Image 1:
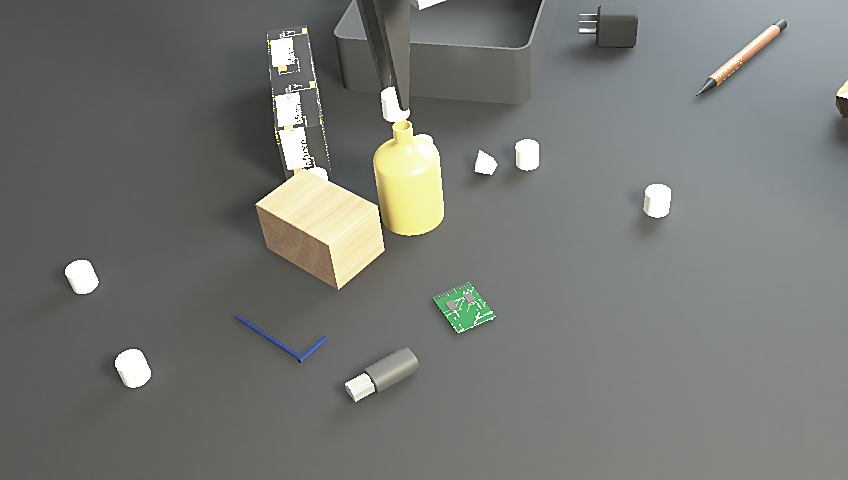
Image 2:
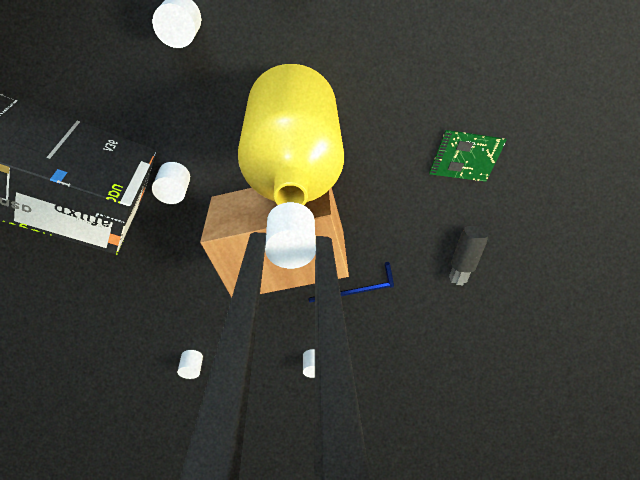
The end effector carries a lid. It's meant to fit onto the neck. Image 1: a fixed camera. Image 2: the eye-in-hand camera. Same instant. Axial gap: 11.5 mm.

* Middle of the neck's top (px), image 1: (402, 125)
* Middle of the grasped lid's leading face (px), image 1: (396, 114)
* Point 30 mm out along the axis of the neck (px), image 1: (397, 90)
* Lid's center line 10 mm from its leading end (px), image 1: (395, 102)
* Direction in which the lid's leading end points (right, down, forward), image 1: [0.06, 0.73, 0.68]
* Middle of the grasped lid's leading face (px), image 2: (290, 221)
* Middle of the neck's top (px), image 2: (290, 197)
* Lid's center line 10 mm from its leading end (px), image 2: (290, 237)
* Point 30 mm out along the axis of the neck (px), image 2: (289, 245)
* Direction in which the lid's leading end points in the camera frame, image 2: [-0.05, -0.64, 0.76]
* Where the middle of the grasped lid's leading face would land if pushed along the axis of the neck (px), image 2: (291, 204)
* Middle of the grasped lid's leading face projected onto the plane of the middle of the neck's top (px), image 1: (398, 127)

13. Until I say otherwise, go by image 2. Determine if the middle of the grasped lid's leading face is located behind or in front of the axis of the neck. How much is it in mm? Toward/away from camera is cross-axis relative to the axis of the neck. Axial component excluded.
Behind, 3.6 mm

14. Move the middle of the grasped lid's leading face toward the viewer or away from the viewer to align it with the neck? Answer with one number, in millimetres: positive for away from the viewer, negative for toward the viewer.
-3.6

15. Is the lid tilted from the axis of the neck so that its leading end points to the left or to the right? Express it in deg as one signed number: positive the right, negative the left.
0

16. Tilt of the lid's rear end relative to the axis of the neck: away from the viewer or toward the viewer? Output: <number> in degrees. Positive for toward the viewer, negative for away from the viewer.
+1

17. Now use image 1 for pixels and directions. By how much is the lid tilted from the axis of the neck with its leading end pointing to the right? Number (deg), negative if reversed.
-1

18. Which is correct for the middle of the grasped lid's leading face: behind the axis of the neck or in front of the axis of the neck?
In front

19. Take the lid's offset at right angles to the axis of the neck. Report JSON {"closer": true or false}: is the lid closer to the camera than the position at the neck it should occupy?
{"closer": true}
